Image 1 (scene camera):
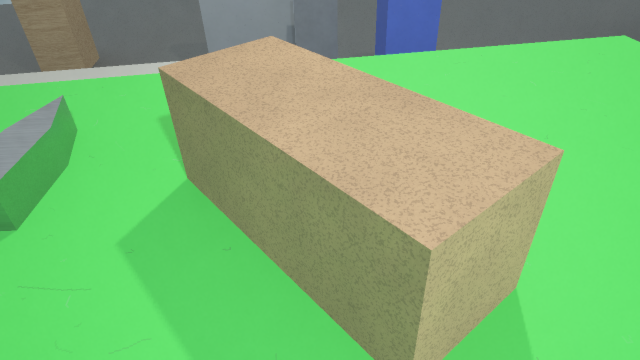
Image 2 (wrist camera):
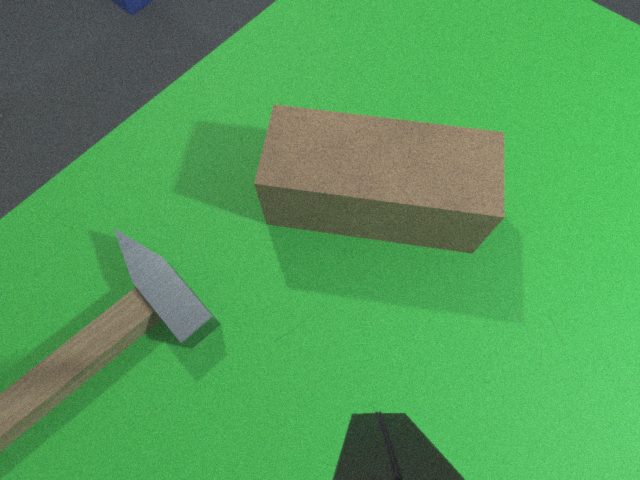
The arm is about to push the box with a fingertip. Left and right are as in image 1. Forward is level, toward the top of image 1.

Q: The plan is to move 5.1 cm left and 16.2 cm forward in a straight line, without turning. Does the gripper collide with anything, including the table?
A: No
